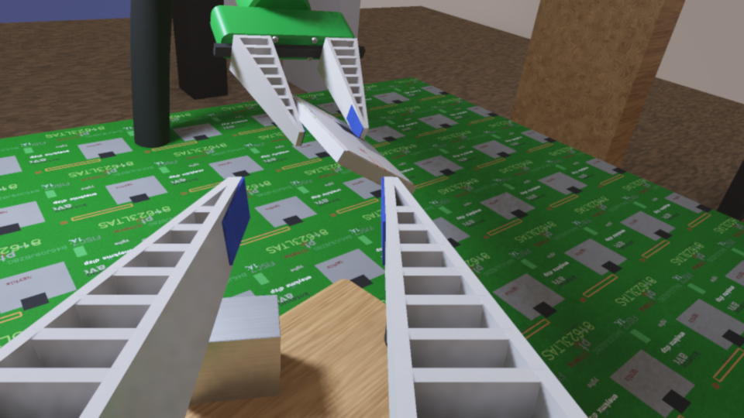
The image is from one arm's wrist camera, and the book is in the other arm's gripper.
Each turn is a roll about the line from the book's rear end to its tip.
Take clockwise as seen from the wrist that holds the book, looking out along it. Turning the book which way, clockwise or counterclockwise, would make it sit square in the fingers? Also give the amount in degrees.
clockwise, 28.4°
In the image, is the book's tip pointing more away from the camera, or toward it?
toward
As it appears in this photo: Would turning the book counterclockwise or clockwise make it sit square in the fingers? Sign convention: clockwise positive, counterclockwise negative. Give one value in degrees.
-28.4
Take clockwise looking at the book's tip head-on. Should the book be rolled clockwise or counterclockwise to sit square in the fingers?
counterclockwise
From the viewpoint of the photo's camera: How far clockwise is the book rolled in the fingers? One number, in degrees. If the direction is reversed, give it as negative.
+28.4
